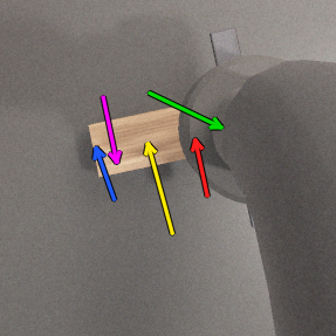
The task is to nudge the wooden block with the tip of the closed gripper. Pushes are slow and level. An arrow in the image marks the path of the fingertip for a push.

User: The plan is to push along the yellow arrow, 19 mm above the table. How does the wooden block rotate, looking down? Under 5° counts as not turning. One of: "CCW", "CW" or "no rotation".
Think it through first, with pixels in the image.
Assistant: The push goes from [172, 233] to [148, 143].
In the image, it goes mostly up.
The center of mass is at [147, 138].
The push's line passes through the center of mass.
Pushing up, through the center of mass, slides it with almost no turn.
Answer: no rotation
